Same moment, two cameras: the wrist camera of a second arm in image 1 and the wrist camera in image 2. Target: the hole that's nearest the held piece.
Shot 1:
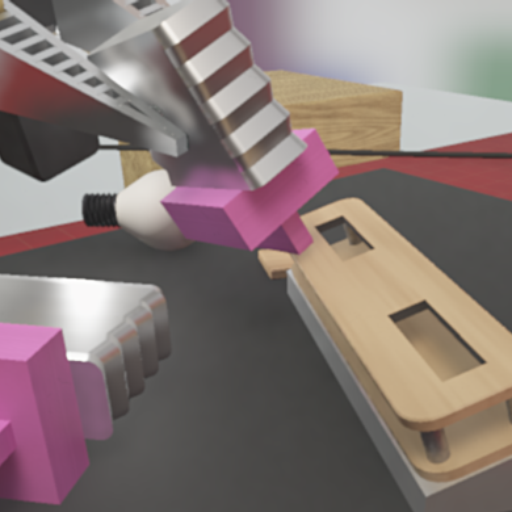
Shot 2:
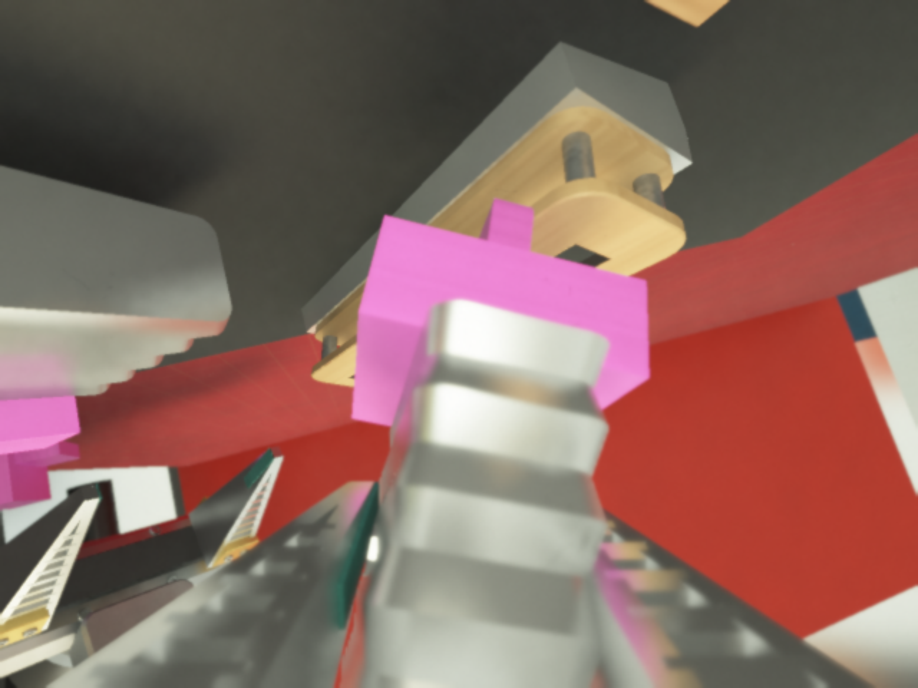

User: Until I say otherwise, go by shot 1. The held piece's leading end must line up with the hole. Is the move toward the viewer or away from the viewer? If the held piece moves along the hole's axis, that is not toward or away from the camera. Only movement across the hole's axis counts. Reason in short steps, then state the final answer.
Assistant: Shot 1: tip at [282, 244], hole at [342, 236]
Shot 2: tip at [490, 253], hole at [533, 284]
Let g be the gap along the axis, d the offset away from shot 1's camera, and s the offset to the right in shot 1
s ≈ -18.3 mm
In shot 1 it looks 3.4 mm out along the axis: 0.92 g + 0.4 d + 0.02 s = 3.4
In shot 2 it looks -7.1 mm across the axis (right is positive): 0.79 d + 0.62 s = -7.1
Solving: g = 1.8 mm, d = 5.4 mm
Final answer: toward
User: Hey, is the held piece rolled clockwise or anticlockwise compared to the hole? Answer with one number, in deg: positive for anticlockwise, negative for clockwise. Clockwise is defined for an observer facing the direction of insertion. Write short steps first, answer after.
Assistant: Across its tip, its midline runs from [275, 250] to [288, 238]
Matched to the hole, that would run from [274, 250] to [290, 239]
So it's rolled about 23° anticlockwise
Final answer: +23
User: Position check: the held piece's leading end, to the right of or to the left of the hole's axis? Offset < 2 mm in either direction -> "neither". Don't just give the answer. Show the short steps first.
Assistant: Tip at [282, 244], hole at [342, 236]
Gap along the axis ≈ 1.8 mm
Pushed straight in, it lands at [284, 250]
Its miss has a component of 59.6 px to the left
Scale that way ≈ 3.26 px/mm
Offset = 59.6 / 3.26 = 18.3 mm
Final answer: left
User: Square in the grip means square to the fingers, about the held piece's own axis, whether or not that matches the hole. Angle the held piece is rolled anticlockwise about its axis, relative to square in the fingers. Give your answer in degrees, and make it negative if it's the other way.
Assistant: -11
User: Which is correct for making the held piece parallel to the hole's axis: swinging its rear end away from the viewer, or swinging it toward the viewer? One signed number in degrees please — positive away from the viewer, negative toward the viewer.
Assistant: +1
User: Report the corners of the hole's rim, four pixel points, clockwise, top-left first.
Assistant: [313, 226], [342, 214], [375, 248], [342, 261]
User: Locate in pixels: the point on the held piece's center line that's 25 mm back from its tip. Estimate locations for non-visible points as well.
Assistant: [239, 176]
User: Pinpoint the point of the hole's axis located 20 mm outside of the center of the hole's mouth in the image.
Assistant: [323, 175]
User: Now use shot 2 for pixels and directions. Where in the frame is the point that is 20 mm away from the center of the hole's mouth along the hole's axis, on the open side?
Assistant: [540, 376]
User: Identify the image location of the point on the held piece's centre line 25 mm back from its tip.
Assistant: [472, 382]
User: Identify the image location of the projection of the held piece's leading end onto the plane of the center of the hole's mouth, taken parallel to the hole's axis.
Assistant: [490, 244]
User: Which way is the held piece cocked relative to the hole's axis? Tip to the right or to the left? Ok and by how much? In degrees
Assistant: 8° right
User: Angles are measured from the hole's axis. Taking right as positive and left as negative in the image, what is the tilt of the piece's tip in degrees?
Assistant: 8°
